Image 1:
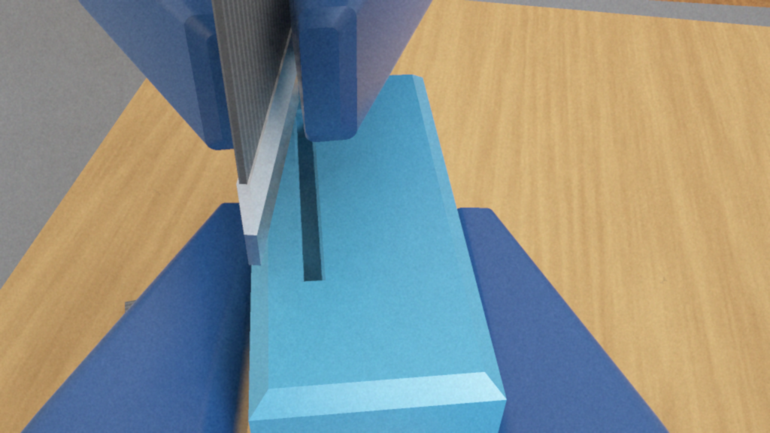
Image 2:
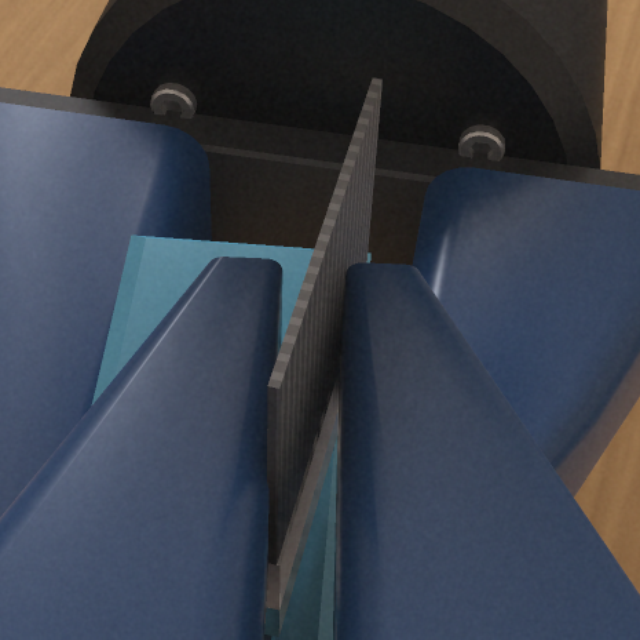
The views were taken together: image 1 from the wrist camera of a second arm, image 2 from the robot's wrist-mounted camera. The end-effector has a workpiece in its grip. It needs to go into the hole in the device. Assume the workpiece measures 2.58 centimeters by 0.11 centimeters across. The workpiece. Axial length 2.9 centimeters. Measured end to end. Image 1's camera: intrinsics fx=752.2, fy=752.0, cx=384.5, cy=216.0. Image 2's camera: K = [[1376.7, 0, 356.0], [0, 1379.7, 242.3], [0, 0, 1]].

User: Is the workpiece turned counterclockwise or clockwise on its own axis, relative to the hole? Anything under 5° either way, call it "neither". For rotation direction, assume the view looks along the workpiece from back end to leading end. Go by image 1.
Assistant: Clockwise
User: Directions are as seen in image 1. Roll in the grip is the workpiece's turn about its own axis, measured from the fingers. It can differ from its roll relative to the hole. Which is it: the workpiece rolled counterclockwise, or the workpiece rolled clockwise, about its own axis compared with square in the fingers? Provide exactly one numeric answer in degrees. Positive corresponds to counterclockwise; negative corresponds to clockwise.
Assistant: -12
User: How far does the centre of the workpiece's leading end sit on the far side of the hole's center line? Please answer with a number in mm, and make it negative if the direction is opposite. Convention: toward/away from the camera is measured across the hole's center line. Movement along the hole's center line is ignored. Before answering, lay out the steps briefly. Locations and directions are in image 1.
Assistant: Image 1: leading end at [276, 173], hole at [307, 184]
Image 2: leading end at [316, 480], hole at [275, 492]
Let g be the gap along the axis, d the offset away from image 1's camera, and s the offset to the right in image 1
s ≈ -3.1 mm
In image 1 it looks 1.4 mm out along the axis: 0.75 g + 0.67 d + 0.02 s = 1.4
In image 2 it looks 0.9 mm out along the axis: 0.53 g - 0.85 d + 0.07 s = 0.9
Solving: g = 2.0 mm, d = -0.1 mm
=> -0.1
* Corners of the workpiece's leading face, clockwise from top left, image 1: [289, 100], [299, 100], [260, 265], [248, 264]
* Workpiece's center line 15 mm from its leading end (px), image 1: [264, 47]
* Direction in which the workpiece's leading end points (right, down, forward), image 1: [-0.02, 0.72, 0.70]
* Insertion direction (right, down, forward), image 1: [-0.03, 0.72, 0.70]
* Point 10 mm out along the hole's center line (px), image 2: [275, 417]
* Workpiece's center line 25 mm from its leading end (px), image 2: [328, 261]
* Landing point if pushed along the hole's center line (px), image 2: [316, 494]
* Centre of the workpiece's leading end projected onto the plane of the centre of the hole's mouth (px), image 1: [278, 187]
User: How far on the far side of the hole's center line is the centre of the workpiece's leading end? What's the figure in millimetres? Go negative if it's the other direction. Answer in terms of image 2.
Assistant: -0.1
